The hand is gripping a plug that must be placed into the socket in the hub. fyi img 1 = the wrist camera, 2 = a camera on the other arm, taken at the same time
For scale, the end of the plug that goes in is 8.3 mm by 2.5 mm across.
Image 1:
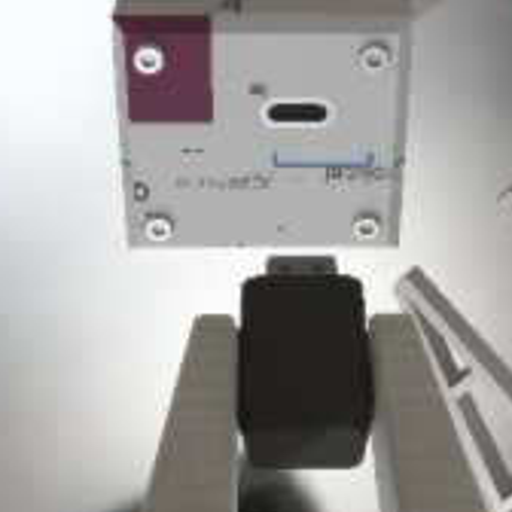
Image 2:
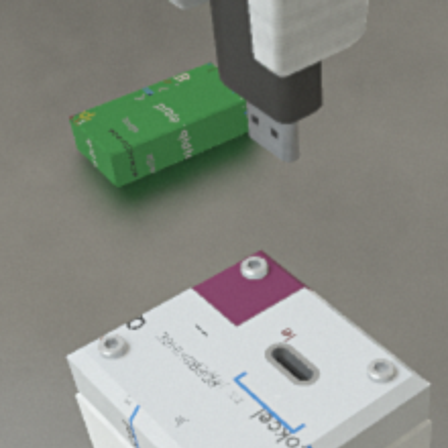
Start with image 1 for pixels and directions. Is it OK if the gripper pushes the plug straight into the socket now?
Yes. It's lined up and straight, so slide it straight in.
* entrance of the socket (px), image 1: (297, 113)
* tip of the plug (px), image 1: (301, 261)
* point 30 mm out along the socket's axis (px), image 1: (299, 223)
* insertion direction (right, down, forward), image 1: [-0.08, -0.62, 0.78]
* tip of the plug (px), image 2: (274, 146)
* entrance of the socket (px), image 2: (292, 364)
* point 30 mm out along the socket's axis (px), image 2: (278, 202)
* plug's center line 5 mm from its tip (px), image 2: (271, 109)
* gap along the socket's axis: 38 mm
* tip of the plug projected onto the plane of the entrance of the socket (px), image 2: (292, 364)
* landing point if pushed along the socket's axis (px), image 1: (298, 113)
